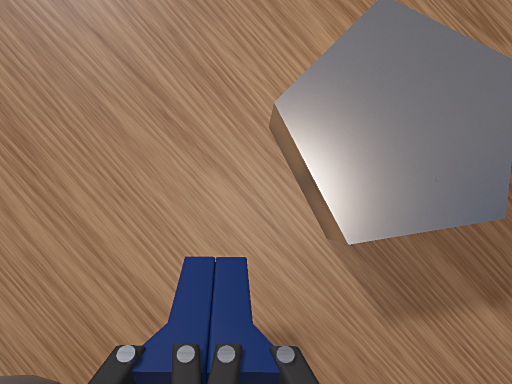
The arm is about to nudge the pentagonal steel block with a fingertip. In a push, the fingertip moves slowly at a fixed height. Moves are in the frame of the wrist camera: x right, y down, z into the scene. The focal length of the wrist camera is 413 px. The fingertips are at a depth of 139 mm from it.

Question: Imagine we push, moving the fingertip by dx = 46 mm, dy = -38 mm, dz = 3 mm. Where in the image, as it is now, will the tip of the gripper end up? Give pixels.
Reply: [352, 163]

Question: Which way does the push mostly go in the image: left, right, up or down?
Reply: right

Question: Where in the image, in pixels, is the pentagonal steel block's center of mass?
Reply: [388, 134]

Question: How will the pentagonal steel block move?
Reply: It slides along with almost no turn.
